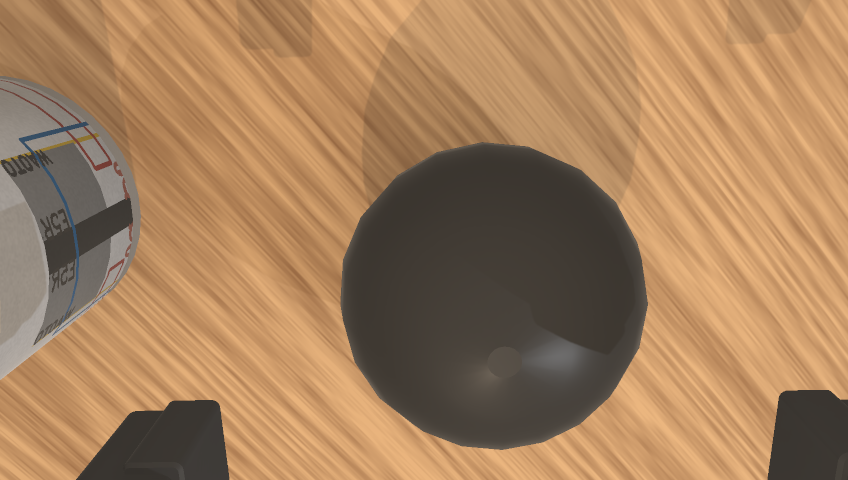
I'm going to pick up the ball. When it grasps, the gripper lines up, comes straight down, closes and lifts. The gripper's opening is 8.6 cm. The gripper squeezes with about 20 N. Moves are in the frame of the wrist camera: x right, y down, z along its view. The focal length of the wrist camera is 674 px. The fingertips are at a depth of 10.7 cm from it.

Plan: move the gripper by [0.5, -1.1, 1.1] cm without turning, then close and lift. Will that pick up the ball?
No
